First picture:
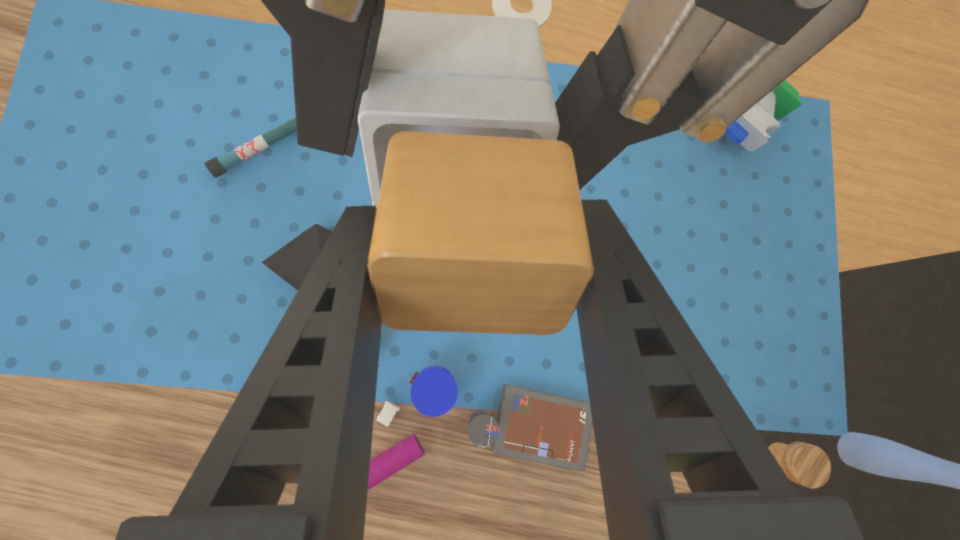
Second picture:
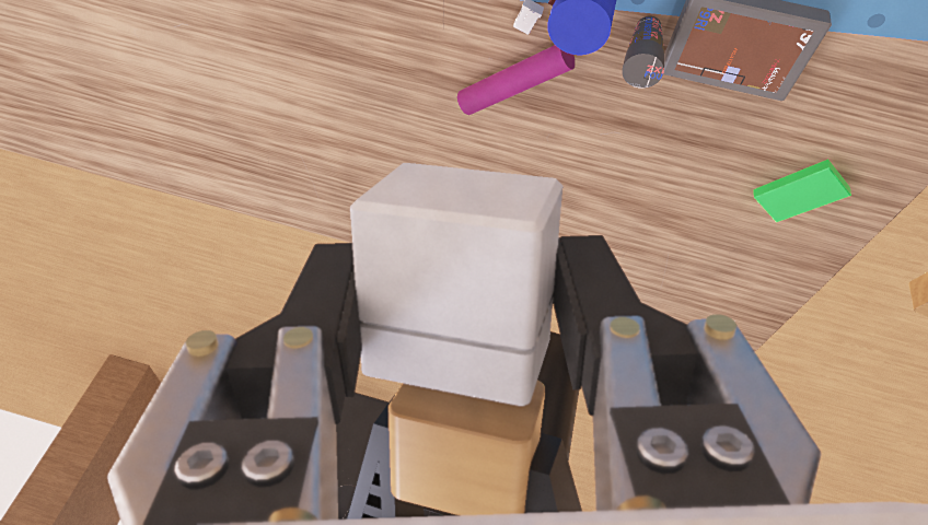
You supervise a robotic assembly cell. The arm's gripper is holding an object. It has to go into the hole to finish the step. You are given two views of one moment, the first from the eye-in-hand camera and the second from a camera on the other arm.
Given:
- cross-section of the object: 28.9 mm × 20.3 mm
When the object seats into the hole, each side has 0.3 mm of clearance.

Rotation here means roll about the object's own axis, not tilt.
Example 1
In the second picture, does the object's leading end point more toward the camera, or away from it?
Toward
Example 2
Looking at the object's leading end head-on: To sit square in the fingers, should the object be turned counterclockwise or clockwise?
Clockwise
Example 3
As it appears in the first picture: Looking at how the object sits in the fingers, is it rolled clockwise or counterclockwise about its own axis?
Clockwise
